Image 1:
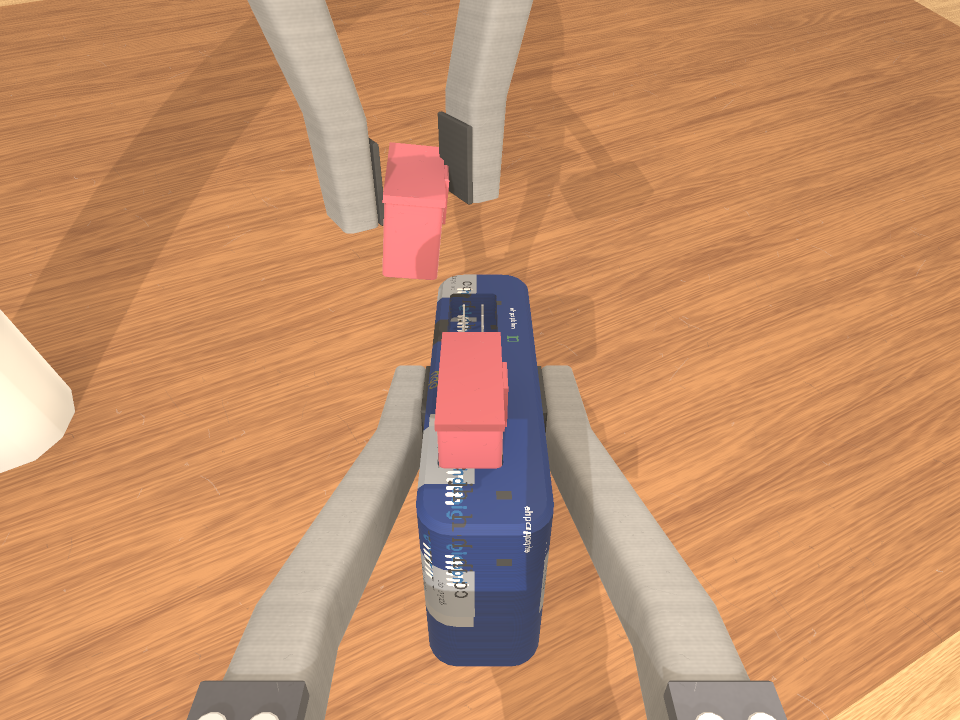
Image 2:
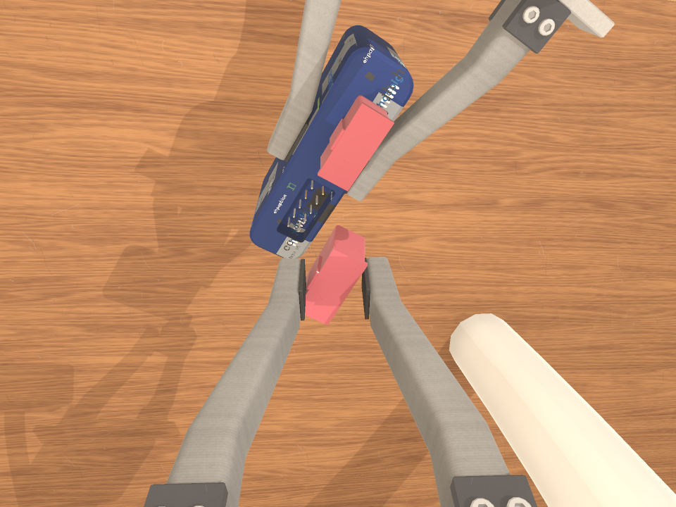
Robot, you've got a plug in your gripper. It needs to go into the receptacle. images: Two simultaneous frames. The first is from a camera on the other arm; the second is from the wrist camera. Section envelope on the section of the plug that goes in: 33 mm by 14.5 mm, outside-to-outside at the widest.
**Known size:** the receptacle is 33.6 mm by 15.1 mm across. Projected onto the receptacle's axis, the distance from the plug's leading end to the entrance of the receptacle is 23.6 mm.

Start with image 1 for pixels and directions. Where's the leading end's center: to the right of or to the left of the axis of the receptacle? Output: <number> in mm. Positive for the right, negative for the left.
-17.2
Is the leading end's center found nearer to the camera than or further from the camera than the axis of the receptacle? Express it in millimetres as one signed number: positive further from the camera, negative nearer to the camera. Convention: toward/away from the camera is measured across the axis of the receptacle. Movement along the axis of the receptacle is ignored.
+3.6
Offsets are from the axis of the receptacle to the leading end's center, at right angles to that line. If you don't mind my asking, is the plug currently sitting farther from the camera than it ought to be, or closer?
farther
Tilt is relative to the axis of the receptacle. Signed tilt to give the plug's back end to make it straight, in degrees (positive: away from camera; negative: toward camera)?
+2°
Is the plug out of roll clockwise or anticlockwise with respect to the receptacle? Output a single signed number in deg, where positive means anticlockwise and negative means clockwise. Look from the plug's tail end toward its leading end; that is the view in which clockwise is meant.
+4
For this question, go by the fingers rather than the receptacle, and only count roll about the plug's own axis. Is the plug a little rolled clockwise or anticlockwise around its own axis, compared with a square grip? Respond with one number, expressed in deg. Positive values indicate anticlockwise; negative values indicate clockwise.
-28
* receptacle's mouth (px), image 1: (472, 322)
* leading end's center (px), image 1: (411, 248)
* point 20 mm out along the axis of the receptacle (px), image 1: (472, 263)
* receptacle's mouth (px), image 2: (305, 212)
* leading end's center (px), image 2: (334, 259)
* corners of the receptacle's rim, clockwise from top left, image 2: (308, 177), (336, 192), (302, 243), (275, 230)
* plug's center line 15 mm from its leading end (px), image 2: (331, 277)
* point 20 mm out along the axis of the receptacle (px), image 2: (303, 234)
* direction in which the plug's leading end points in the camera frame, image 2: [0.06, -0.50, 0.86]
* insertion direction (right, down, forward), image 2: [-0.02, -0.58, 0.81]
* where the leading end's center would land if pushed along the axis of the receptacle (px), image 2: (333, 231)
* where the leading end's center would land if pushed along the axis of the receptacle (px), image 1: (416, 317)
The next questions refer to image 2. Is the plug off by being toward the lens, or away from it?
Away from the lens, 10.5 mm.
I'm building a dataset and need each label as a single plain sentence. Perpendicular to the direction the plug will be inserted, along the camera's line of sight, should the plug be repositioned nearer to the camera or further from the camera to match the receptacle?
It should be repositioned nearer to the camera.
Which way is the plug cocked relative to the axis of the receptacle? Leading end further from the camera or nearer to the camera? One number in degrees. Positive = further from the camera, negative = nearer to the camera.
+5
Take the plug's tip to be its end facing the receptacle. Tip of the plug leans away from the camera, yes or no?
Yes
